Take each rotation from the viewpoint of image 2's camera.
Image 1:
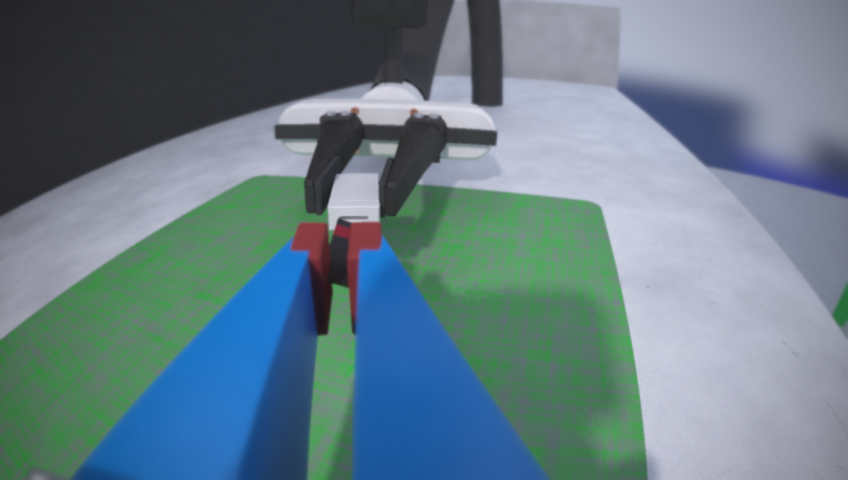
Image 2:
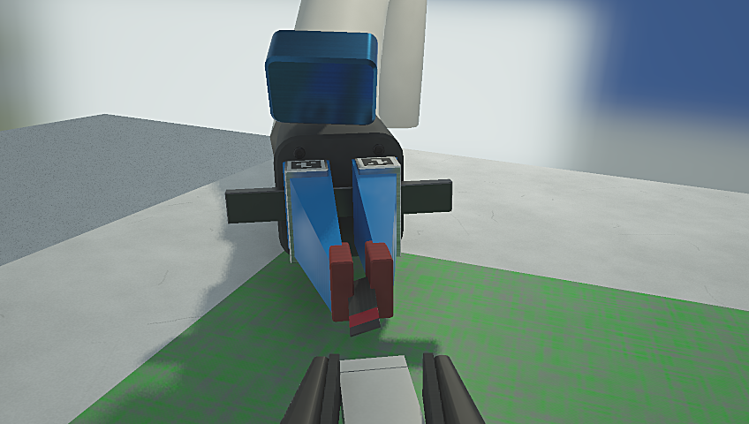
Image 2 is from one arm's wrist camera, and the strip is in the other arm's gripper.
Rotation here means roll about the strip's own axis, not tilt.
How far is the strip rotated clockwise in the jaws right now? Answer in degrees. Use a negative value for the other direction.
-18
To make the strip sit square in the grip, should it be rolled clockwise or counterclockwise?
clockwise
